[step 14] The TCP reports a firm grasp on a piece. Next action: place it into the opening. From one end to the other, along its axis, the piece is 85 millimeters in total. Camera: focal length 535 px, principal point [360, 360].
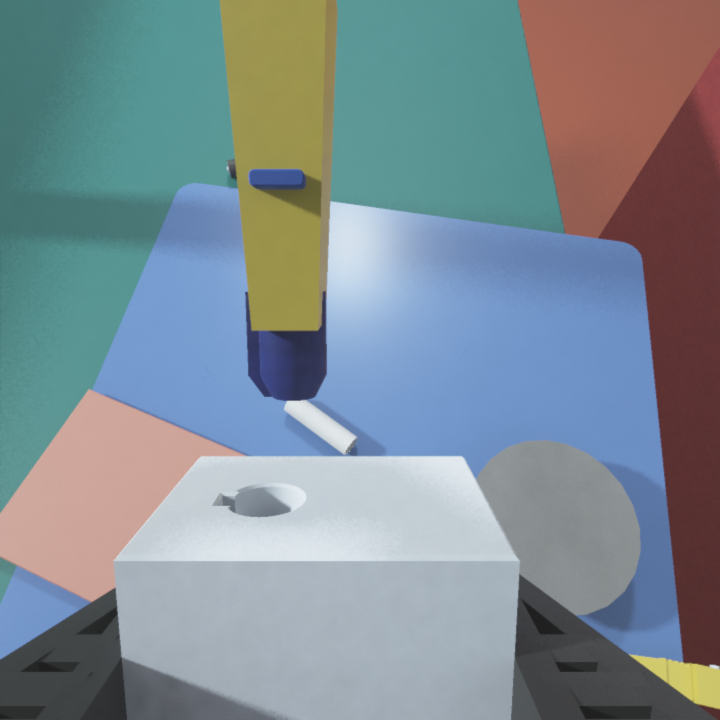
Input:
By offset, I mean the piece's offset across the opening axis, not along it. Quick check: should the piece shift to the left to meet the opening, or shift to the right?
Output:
It should shift to the left.
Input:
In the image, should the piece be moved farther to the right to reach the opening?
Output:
No
